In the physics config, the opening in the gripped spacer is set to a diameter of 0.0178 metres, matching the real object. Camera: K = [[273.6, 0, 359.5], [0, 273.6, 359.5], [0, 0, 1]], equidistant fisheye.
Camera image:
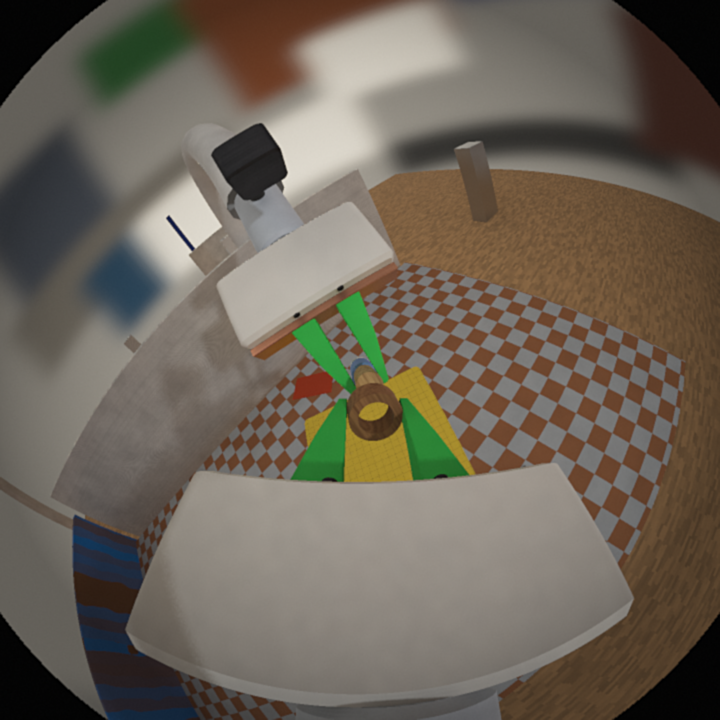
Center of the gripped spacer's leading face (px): (371, 406)
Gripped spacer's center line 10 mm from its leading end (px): (375, 415)
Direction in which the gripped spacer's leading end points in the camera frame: [-0.13, -0.31, 0.94]
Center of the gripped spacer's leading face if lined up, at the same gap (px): (374, 394)
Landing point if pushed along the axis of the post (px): (367, 395)
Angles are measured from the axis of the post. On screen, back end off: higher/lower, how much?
Lower, 14°
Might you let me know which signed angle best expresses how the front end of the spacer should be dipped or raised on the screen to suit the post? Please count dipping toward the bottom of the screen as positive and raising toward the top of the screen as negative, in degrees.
+14°
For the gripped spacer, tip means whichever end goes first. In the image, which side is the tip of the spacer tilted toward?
Left
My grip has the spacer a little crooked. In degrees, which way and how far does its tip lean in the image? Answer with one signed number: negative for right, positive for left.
4°
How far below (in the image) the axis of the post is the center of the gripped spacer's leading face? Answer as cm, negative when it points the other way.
0.63
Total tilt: 14°
